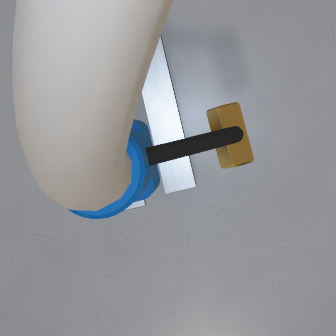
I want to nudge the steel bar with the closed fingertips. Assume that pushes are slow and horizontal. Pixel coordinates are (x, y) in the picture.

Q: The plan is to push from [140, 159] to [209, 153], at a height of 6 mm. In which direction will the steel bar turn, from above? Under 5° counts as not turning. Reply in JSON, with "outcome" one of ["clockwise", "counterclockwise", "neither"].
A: {"outcome": "counterclockwise"}
